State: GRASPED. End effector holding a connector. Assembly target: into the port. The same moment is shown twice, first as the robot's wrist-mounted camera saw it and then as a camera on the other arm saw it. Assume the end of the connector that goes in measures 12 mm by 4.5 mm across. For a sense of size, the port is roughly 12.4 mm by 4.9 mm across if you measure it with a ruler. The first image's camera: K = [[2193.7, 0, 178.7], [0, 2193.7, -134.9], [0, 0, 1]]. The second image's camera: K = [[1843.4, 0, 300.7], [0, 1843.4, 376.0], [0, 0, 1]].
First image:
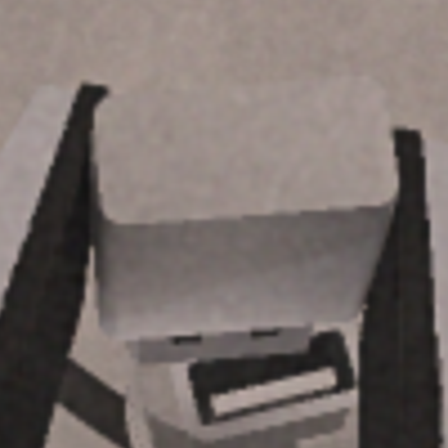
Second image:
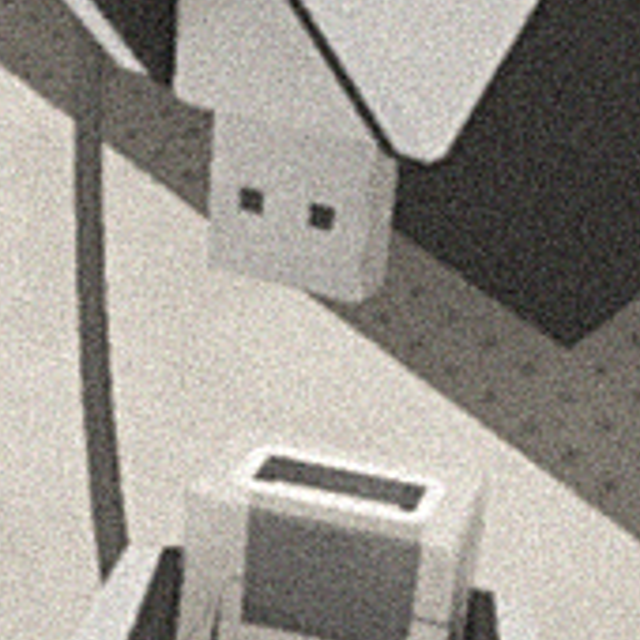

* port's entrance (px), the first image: [272, 376]
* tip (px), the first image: [218, 328]
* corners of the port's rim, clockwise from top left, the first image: [185, 364], [341, 327], [359, 388], [201, 427]
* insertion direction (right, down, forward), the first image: [-0.02, 0.49, 0.87]
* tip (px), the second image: [294, 276]
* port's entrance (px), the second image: [339, 483]
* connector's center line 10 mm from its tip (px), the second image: [305, 139]
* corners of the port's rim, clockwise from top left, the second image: [269, 452], [430, 486], [414, 515], [248, 480]
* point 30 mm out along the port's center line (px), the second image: [378, 83]
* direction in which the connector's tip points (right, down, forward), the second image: [-0.08, 0.90, 0.42]
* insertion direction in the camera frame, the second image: [-0.08, 0.91, 0.41]
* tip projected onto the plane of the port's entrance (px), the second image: [278, 469]
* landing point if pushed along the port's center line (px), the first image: [210, 388]
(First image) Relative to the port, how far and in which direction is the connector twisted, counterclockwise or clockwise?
It's twisted 9° clockwise.
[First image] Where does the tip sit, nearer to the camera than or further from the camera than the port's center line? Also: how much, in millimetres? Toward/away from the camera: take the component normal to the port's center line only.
1.8 mm nearer
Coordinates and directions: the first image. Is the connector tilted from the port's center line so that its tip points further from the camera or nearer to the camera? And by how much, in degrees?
0°
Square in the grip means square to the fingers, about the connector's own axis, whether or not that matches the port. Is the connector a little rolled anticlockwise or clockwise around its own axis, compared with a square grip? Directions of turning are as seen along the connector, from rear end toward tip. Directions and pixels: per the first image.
anticlockwise
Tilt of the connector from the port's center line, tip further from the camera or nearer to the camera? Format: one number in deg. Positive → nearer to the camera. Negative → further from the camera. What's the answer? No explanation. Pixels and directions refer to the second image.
0
